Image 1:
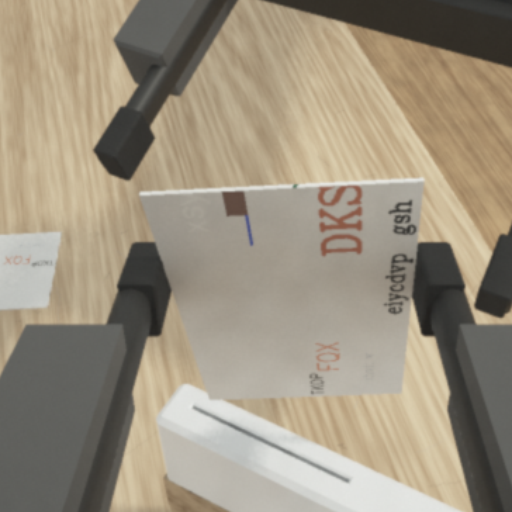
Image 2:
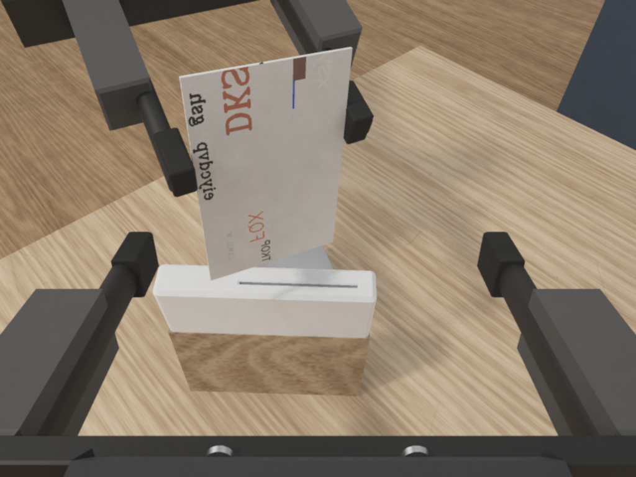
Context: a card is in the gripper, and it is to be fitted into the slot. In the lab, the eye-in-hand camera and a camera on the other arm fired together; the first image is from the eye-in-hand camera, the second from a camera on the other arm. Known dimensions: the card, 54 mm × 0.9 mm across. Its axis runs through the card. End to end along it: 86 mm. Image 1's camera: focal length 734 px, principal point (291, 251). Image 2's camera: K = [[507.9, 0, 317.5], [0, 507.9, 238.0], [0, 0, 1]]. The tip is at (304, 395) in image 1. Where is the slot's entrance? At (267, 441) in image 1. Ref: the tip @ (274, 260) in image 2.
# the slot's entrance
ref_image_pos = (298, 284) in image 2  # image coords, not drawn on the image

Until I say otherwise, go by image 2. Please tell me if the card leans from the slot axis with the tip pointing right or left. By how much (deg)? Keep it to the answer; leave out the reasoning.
2.5° left
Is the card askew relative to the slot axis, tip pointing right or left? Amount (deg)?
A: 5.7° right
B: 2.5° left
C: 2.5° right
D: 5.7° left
B
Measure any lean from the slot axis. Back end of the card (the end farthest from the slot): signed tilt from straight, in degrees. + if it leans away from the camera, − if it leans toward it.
8.1°
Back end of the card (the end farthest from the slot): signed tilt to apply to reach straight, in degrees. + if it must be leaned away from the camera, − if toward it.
-8.1°
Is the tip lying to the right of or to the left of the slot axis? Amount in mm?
9.9 mm left
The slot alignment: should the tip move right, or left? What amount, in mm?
9.9 mm right
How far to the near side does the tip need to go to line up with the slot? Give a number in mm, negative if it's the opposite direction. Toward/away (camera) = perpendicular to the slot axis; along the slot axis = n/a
-3.5
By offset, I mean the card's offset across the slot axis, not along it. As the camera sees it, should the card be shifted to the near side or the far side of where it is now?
the far side
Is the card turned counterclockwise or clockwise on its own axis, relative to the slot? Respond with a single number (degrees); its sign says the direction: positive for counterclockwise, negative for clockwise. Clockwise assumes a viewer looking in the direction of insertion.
+27.3
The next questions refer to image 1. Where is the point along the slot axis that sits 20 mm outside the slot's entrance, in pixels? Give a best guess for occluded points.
(267, 405)
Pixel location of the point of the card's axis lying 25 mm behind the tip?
(299, 350)
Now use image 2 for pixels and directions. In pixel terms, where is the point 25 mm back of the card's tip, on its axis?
(273, 215)
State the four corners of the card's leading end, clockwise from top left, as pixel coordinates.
(213, 278), (329, 241), (330, 243), (214, 280)
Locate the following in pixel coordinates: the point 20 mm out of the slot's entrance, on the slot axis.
(297, 259)
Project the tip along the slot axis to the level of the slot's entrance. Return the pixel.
(277, 291)
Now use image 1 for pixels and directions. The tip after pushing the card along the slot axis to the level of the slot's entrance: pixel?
(301, 442)
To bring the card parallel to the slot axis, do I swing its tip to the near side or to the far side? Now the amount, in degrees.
6.8° to the near side
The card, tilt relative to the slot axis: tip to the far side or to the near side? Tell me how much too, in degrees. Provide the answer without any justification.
6.8° to the far side
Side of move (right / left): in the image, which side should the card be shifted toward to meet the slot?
Left
